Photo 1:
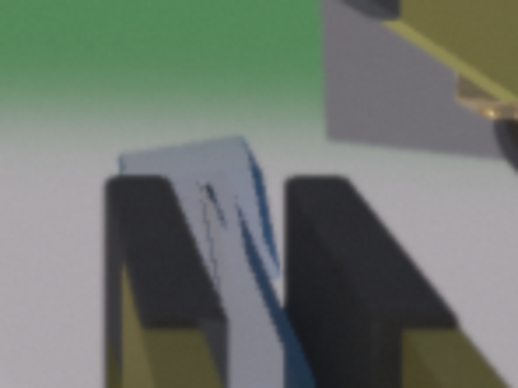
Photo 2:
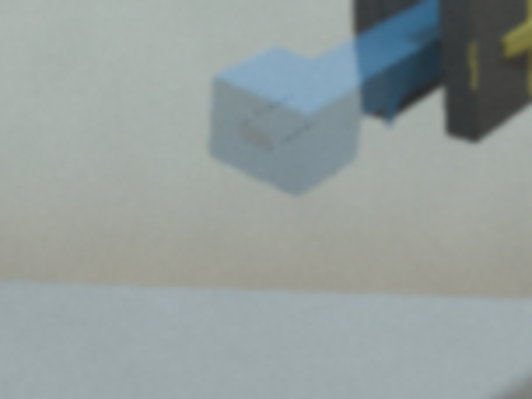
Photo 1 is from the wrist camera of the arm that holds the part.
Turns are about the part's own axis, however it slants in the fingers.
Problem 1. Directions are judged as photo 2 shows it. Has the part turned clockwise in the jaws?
Yes
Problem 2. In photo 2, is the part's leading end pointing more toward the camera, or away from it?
Toward
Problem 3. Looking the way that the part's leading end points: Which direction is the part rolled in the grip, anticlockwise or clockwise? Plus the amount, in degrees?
Anticlockwise, 10°
